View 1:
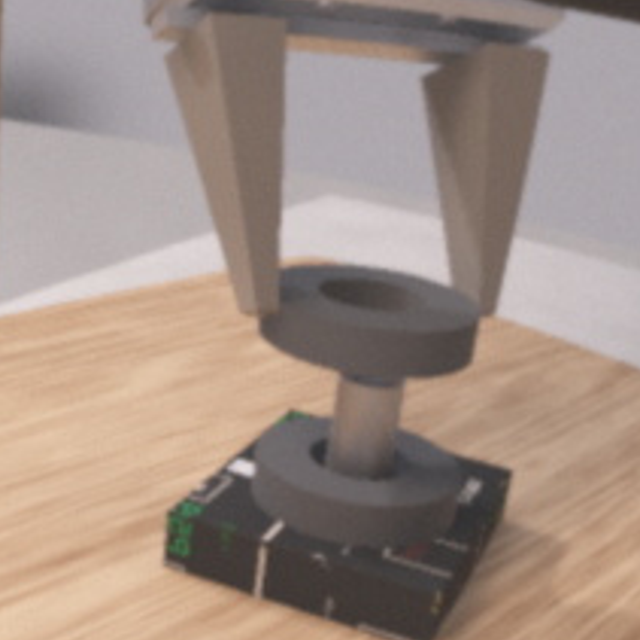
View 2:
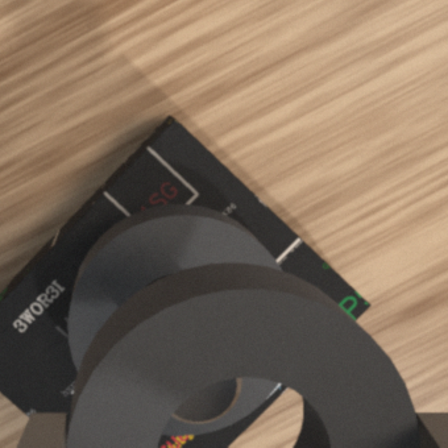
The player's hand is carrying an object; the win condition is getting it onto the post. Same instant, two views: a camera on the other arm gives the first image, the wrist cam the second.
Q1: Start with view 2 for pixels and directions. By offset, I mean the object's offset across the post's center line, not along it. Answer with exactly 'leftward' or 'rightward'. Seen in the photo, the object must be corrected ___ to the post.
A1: leftward

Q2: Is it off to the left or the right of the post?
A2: right
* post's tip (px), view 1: (373, 371)
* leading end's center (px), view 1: (365, 339)
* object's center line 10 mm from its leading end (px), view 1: (370, 302)
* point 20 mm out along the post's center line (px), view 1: (384, 298)
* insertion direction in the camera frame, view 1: [-0.06, 0.89, 0.46]
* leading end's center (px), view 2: (226, 413)
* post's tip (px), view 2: (198, 385)
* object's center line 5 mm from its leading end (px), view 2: (233, 431)
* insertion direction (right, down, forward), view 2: [-0.02, -0.09, 1.00]
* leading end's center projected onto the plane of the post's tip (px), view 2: (217, 385)
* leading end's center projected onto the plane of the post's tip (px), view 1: (360, 371)

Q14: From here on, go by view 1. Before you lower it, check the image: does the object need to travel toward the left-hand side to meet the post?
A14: No

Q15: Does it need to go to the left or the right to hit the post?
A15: right
